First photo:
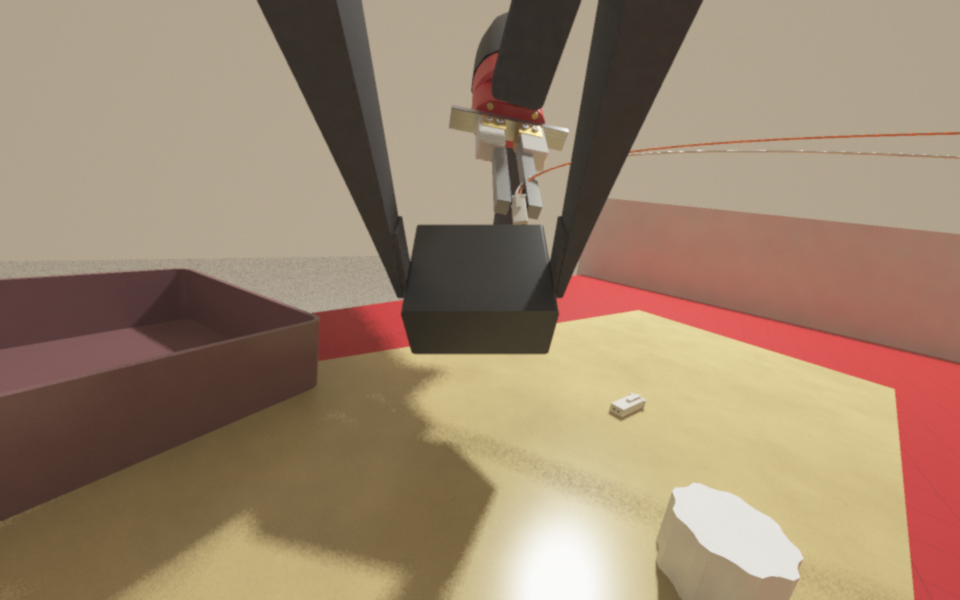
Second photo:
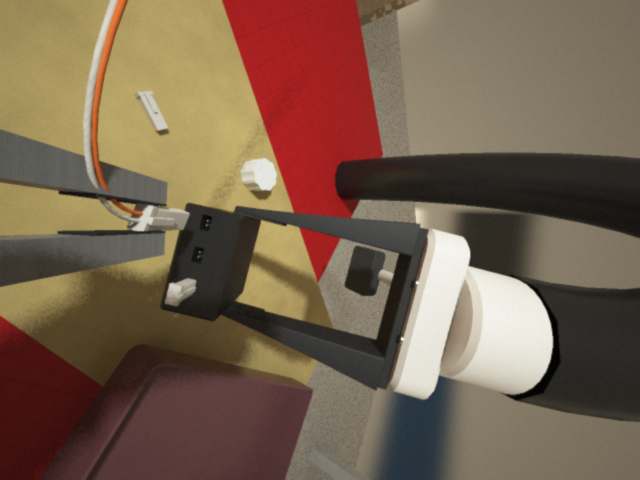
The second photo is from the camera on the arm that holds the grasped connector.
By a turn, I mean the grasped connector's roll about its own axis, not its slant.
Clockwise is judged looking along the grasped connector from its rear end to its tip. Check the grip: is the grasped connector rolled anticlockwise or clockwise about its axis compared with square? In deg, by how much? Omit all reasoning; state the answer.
19° clockwise

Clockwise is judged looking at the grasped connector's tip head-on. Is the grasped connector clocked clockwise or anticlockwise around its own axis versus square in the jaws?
Anticlockwise

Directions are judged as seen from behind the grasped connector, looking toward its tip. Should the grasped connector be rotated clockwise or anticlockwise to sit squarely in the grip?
Anticlockwise

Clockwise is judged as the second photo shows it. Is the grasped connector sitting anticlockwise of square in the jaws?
No
